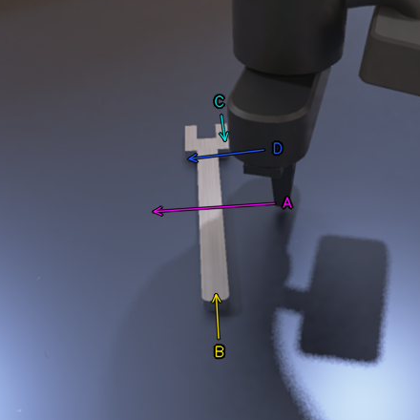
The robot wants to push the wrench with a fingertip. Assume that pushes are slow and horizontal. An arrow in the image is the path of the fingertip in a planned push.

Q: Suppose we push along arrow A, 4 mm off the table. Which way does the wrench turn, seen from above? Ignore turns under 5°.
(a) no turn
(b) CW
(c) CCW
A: b
